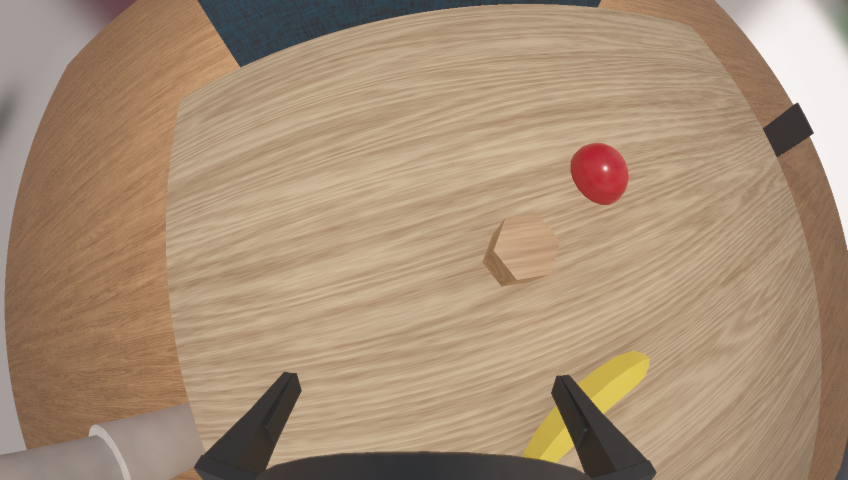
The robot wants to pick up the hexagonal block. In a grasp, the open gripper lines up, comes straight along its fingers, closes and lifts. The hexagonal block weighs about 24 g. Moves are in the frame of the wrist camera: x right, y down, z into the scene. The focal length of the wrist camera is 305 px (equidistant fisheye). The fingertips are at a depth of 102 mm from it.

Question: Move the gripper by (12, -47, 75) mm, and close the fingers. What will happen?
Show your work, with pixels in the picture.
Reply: Open fingertips: (362, 254) and (526, 255)
Their height above the table: 25 mm
Way in: a finger hits the hexagonal block at (533, 270).
Answer: A finger hits the hexagonal block on the way in.

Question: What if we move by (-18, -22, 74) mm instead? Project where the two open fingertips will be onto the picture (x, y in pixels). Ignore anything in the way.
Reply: (315, 294) and (478, 297)

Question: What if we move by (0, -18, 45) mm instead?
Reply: (329, 311) and (522, 313)

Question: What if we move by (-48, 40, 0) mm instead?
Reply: (223, 436) and (428, 470)

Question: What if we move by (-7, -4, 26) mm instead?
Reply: (305, 349) and (518, 354)

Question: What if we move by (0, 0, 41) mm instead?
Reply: (329, 347) and (522, 349)

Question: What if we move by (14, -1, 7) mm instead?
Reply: (337, 375) and (575, 371)

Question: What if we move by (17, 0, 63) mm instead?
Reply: (370, 336) and (538, 334)

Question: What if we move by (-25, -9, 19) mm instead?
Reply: (264, 339) and (483, 350)
